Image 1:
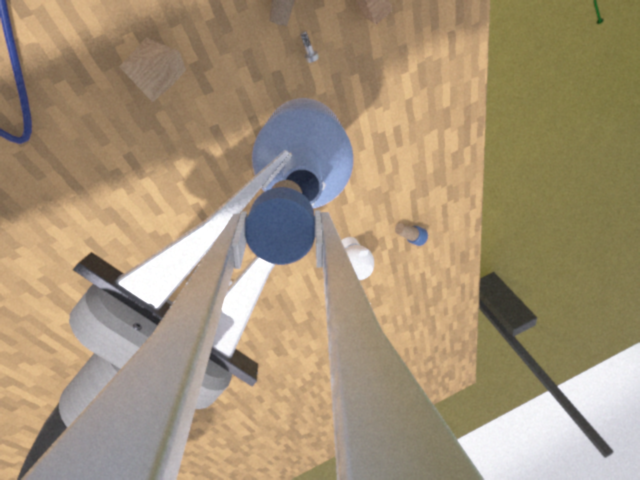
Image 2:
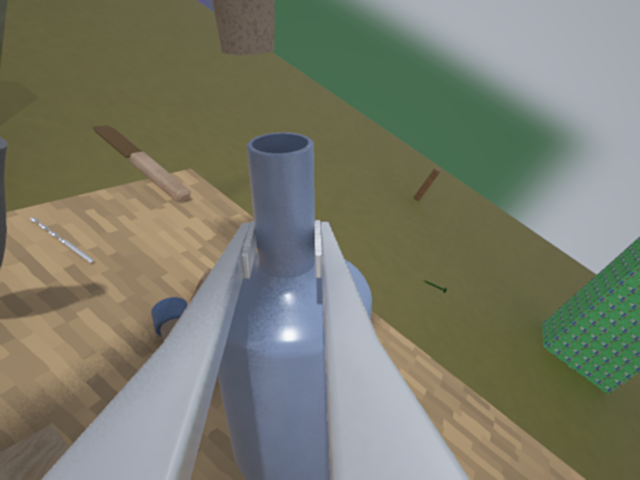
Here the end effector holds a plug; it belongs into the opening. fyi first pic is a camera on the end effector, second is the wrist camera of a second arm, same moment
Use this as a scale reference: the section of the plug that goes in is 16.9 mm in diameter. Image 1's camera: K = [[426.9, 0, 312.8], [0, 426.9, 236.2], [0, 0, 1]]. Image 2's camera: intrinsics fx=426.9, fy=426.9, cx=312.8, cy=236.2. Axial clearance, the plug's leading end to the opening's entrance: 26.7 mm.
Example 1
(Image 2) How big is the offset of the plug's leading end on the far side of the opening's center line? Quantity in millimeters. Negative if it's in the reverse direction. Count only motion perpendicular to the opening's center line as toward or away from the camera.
-1.2
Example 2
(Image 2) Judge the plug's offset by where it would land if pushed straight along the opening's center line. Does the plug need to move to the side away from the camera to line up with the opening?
Yes
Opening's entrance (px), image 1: [301, 186]
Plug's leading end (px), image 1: [285, 196]
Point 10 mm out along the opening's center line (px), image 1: [301, 192]
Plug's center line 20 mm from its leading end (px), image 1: [283, 210]
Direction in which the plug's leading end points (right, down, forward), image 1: [-0.02, -0.37, 0.93]
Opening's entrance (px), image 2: [280, 143]
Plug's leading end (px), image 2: [248, 50]
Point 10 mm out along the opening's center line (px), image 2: [278, 110]
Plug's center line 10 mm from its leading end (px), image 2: [244, 8]
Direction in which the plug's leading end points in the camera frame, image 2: [0.01, 0.85, 0.53]
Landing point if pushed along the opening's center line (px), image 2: [256, 145]
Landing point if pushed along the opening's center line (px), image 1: [288, 180]
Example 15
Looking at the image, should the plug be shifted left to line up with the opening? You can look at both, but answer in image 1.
No
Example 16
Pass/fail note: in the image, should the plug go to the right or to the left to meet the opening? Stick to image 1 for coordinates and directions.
To the right
